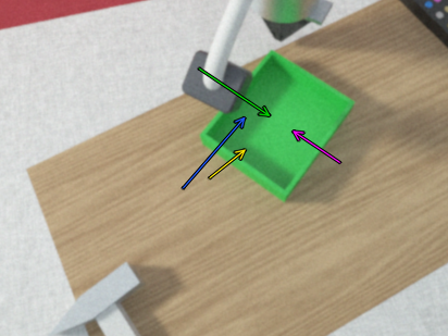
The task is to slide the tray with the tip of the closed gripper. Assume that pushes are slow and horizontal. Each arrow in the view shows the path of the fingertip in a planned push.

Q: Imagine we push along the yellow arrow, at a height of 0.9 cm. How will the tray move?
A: It slides along with almost no turn.
